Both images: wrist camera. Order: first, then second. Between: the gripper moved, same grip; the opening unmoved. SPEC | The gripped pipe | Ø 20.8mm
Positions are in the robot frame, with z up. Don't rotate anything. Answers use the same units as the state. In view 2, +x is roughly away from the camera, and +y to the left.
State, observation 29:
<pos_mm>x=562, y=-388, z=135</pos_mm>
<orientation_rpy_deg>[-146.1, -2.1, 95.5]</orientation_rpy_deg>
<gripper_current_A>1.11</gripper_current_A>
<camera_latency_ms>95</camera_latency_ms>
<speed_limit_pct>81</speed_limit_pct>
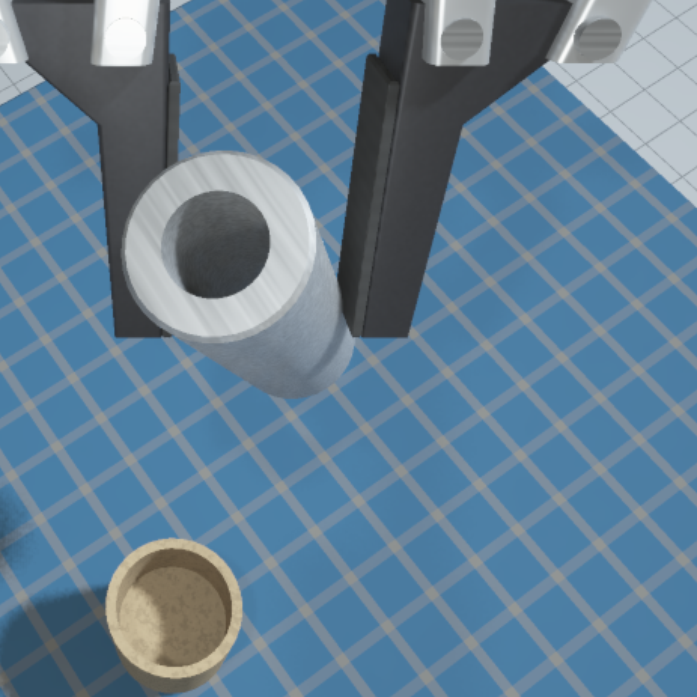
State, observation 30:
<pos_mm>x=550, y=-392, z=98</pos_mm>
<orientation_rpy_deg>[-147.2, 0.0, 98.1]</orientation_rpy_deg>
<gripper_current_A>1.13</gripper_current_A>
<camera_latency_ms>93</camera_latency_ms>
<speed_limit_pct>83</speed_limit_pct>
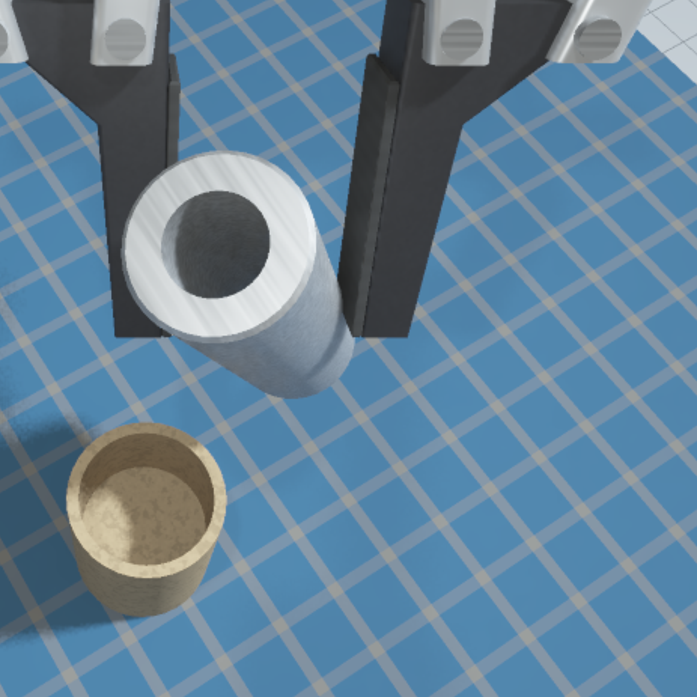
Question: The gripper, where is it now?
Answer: x=550, y=-392, z=98
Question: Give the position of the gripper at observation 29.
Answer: x=562, y=-388, z=135
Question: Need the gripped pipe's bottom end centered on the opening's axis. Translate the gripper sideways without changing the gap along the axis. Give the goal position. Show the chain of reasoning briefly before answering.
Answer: Now at x=550, y=-392, z=98
Move by x=-27, y=21, z=0
x: 550 - 27 = 523
y: -392 + 21 = -371
z: 98 + 0 = 98
=> x=523, y=-371, z=98
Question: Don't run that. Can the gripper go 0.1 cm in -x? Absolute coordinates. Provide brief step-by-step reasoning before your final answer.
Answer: Now at x=550, y=-392, z=98
Move by x=-1, y=0, z=0
x: 550 - 1 = 549
y: -392 + 0 = -392
z: 98 + 0 = 98
=> x=549, y=-392, z=98
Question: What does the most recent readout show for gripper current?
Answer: 1.13 A
